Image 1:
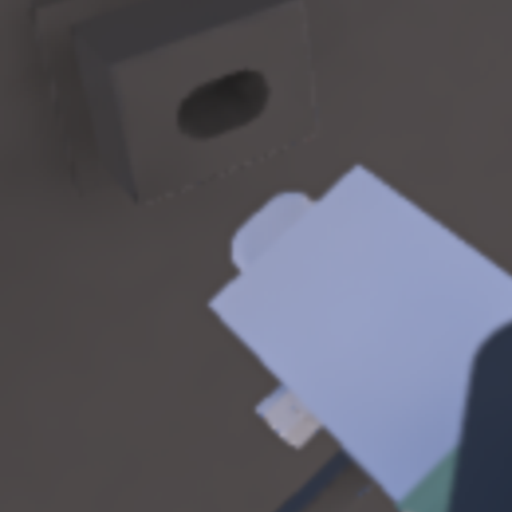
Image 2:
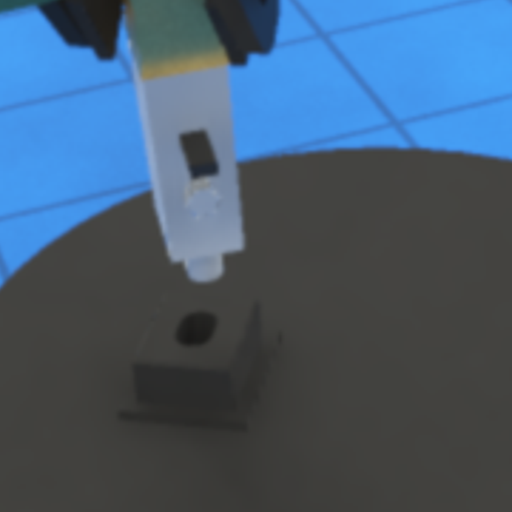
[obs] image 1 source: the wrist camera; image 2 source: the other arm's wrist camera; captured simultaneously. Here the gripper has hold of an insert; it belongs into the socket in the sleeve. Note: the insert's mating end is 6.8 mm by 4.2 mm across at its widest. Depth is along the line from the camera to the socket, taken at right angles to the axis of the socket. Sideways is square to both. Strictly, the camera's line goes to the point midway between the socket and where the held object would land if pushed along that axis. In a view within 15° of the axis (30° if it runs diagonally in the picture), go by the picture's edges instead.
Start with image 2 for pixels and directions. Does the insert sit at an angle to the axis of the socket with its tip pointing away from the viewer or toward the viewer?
Toward
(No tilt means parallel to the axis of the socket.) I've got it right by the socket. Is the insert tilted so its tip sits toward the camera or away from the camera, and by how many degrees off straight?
Tip toward the camera, 3°
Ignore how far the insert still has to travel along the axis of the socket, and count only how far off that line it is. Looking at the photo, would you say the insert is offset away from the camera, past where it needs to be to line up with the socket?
No
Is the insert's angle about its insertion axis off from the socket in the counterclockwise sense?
Yes.
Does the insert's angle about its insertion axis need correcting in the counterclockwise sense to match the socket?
No.
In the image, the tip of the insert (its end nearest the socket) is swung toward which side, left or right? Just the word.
right
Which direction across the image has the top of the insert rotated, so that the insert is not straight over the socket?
Left
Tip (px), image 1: [270, 229]
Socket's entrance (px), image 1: [223, 105]
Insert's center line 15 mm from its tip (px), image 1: [393, 339]
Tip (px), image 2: [203, 267]
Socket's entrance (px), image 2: [196, 328]
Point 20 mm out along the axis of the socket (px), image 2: [181, 188]
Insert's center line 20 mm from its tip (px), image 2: [183, 113]
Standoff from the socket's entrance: 11.2 mm
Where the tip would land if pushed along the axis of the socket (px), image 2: [211, 344]
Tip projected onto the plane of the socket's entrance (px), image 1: [192, 149]
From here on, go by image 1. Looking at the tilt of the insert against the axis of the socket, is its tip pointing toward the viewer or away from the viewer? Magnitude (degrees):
1 deg away
